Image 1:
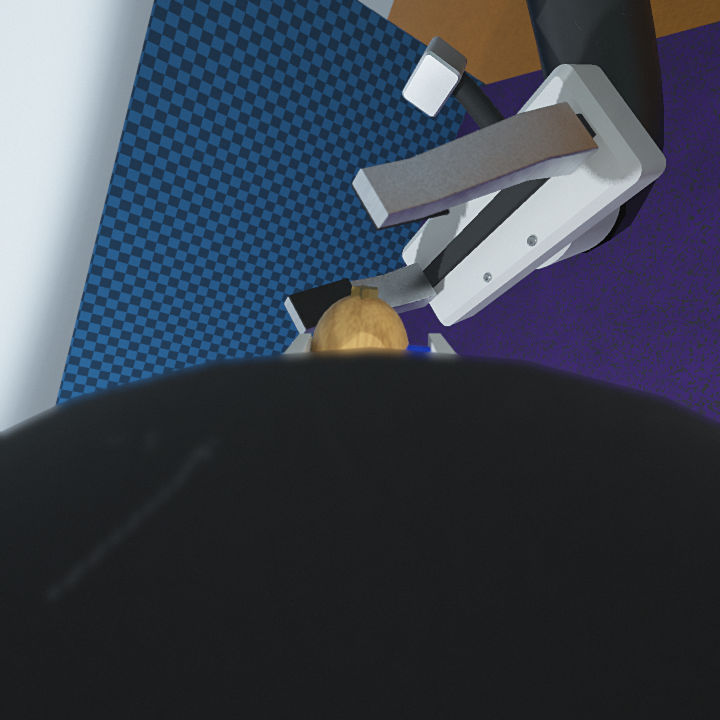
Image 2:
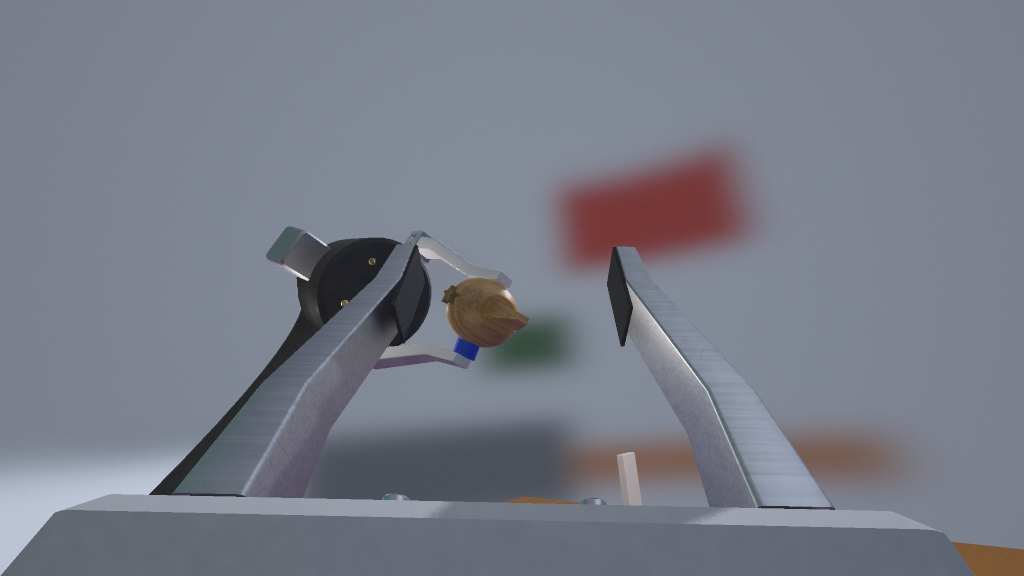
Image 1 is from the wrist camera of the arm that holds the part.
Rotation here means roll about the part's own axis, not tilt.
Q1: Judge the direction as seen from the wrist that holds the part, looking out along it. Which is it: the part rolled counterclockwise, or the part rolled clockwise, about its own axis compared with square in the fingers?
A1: clockwise

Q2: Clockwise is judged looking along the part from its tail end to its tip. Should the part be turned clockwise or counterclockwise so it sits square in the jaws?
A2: counterclockwise

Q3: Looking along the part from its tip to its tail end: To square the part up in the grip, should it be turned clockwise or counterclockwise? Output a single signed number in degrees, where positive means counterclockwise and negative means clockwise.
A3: -6

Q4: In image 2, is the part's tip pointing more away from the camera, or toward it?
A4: toward
